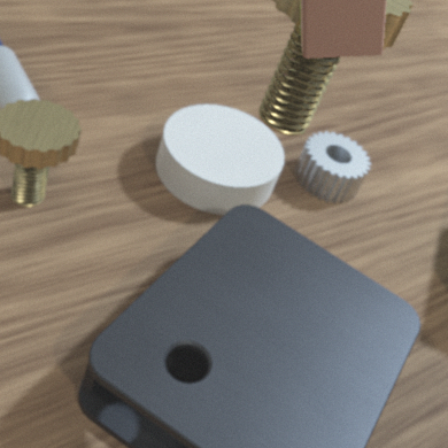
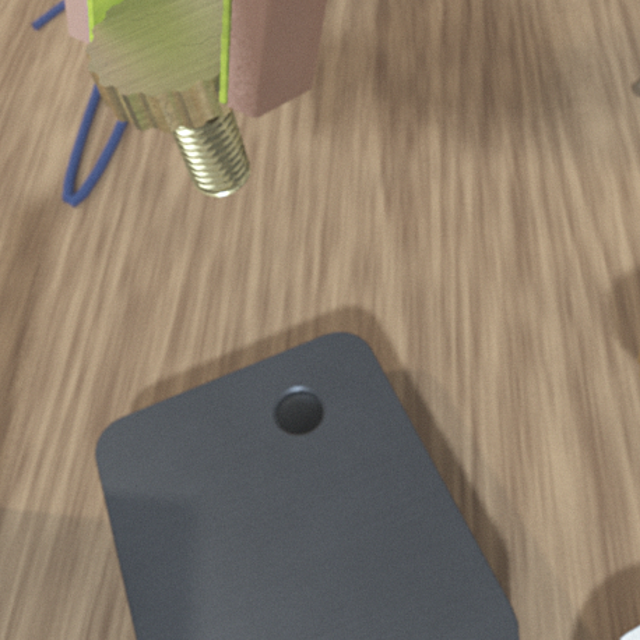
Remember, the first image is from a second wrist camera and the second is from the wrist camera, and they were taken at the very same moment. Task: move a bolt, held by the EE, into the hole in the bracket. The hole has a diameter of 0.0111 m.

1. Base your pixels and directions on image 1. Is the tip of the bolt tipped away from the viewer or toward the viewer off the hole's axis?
Toward
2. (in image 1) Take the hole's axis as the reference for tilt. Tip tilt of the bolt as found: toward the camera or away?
As found, the tip is tilted 3° toward the camera.
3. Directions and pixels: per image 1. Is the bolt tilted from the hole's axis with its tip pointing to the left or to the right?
Left
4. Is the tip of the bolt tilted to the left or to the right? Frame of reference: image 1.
The tip is tilted to the left.
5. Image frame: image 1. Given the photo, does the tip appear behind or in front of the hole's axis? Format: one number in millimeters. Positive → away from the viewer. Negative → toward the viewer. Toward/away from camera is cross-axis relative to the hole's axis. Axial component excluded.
-0.2
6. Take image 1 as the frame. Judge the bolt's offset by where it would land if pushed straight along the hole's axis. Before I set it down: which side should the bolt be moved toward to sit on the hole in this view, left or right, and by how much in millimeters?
Right, 1.0 millimeters
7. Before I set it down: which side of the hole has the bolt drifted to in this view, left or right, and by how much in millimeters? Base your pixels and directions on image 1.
Left, 1.0 millimeters
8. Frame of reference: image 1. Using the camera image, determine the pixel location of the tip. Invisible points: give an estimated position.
(282, 120)
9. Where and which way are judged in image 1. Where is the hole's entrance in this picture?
(188, 361)
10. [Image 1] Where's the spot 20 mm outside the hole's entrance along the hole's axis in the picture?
(207, 313)
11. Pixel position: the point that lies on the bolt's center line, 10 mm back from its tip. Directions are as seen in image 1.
(301, 77)
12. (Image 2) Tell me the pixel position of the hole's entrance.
(298, 410)
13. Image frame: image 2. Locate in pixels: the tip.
(221, 174)
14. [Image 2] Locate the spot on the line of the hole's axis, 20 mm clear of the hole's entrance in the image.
(283, 366)
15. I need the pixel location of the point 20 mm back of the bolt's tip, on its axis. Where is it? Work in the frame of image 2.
(190, 87)
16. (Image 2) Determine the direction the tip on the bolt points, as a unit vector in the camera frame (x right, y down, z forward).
[0.26, 0.58, 0.77]
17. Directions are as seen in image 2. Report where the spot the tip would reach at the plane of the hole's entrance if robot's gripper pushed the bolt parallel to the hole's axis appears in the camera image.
(301, 407)
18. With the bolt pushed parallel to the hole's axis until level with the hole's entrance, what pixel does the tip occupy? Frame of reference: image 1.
(183, 360)
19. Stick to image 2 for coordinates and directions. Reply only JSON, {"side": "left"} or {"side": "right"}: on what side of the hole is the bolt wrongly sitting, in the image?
{"side": "right"}
